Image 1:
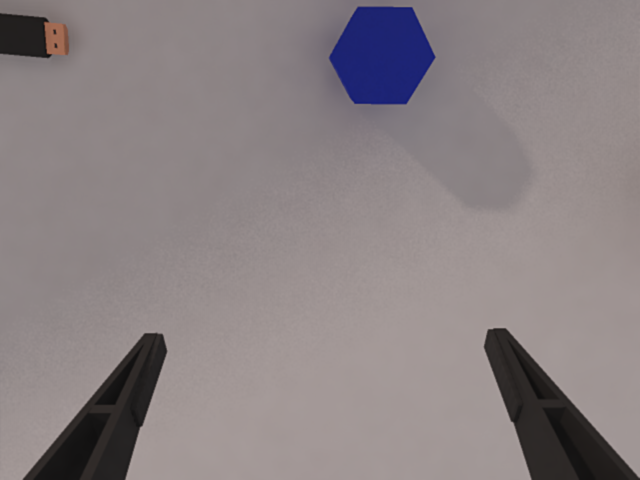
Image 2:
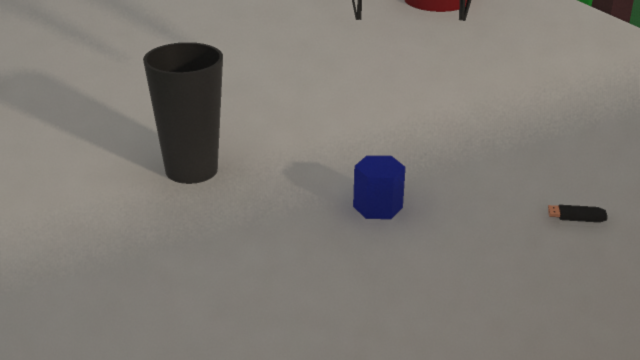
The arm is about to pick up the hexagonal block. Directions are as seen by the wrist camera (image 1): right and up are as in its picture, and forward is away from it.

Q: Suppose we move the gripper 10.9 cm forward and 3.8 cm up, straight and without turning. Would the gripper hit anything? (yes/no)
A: no

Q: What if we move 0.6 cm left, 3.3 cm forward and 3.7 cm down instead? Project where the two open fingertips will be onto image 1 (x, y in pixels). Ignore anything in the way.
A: (178, 432) and (434, 429)

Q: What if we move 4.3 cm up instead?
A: (165, 179) and (485, 174)

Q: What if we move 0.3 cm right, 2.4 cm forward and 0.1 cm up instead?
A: (200, 323) and (470, 320)

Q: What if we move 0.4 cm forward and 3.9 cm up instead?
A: (169, 197) and (480, 193)

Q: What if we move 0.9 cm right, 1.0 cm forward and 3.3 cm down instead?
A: (209, 451) and (506, 447)

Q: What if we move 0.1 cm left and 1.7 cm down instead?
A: (161, 406) and (480, 402)
